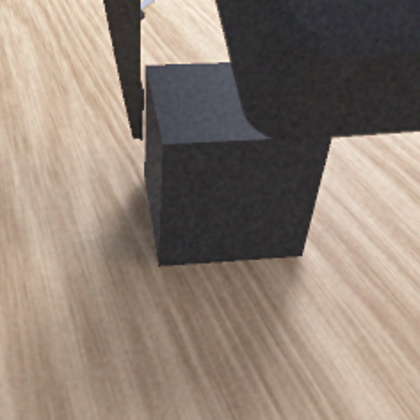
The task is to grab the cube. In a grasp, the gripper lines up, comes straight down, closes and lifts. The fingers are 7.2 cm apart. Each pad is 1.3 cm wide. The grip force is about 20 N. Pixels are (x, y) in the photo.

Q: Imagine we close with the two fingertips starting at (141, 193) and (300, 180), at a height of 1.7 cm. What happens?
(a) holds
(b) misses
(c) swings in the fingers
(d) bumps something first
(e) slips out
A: a
